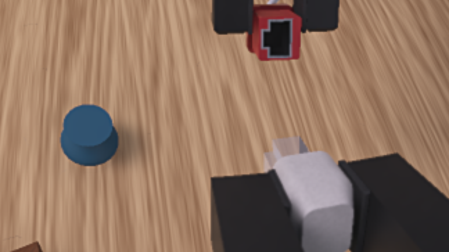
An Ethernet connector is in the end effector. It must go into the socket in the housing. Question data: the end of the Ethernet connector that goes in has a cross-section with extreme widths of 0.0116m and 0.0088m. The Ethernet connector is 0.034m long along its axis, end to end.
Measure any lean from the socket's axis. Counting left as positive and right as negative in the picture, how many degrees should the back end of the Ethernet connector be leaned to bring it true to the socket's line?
2°
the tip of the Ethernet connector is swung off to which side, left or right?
left
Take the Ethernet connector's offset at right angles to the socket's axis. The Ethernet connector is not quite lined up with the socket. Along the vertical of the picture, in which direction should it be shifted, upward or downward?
Upward
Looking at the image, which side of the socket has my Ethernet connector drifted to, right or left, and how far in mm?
Left, 6.8 mm
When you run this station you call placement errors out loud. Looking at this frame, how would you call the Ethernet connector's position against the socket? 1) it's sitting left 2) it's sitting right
1
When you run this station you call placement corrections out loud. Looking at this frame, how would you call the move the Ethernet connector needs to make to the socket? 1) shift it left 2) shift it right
2
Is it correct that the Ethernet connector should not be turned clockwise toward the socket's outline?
No
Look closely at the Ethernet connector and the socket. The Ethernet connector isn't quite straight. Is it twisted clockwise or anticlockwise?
anticlockwise
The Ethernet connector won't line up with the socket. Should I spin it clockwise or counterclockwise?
Spin it 4° clockwise.
